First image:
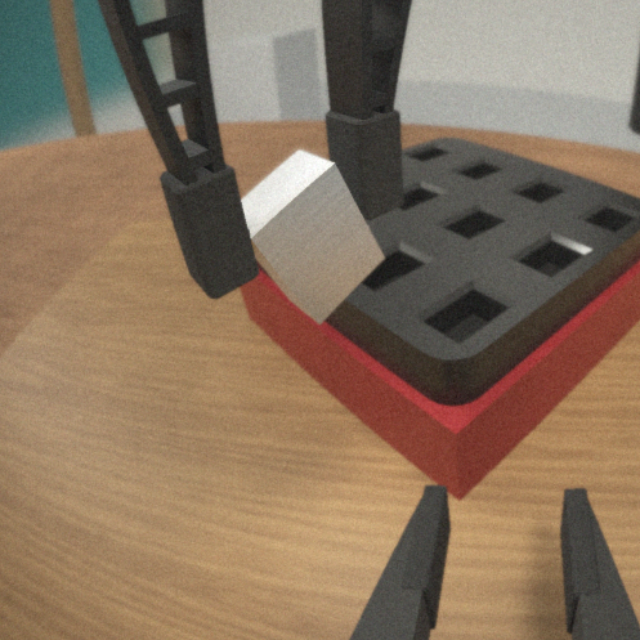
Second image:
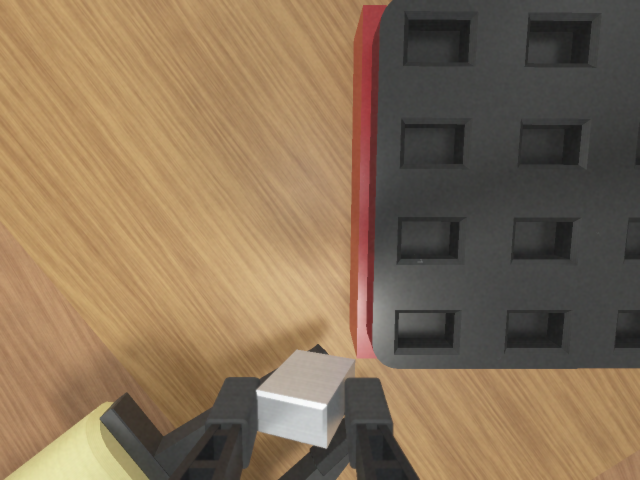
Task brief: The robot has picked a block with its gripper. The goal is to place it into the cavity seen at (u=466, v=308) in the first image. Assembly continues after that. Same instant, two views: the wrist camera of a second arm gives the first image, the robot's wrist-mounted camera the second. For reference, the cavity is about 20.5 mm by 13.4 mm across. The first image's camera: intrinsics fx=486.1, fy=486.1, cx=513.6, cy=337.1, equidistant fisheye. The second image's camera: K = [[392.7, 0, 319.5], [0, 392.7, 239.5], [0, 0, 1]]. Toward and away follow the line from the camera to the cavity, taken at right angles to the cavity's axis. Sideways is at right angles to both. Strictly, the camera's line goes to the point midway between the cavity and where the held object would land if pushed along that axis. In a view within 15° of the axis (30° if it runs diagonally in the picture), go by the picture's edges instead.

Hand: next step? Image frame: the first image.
Tilt the block's rear end 15 degrees to the right and 15 degrees further from the camera, pivoting on its leading end. Shift the block 29 mm to the right and 24 mm further from the camera. Then slide it straight in.
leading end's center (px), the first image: (338, 281)
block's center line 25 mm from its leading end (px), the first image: (276, 188)
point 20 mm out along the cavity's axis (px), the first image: (467, 245)
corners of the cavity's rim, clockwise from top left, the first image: (422, 315), (473, 283), (509, 302), (459, 338)
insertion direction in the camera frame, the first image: [-0.06, 0.75, 0.65]
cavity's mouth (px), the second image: (427, 332)
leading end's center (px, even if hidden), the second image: (326, 370)
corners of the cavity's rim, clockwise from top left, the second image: (400, 314), (456, 314), (454, 350), (398, 350)
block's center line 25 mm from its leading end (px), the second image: (289, 419)
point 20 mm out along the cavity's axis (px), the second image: (445, 356)
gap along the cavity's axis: 29 mm
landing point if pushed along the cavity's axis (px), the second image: (323, 333)
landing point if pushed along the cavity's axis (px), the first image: (359, 384)
